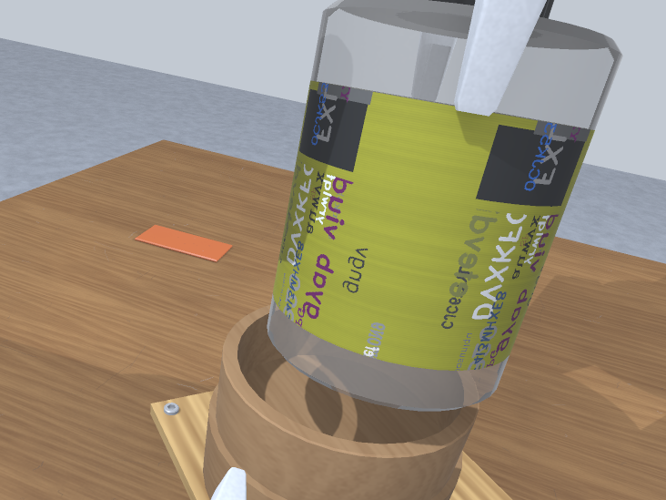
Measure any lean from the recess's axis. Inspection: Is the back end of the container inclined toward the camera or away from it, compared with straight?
The back end is inclined 8° away from the camera.

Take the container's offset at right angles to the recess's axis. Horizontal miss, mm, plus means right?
6.4 mm

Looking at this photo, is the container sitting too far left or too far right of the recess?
It's sitting too far right.

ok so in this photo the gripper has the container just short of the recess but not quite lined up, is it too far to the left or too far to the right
too far to the right

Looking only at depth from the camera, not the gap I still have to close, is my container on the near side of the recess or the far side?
It's on the near side.
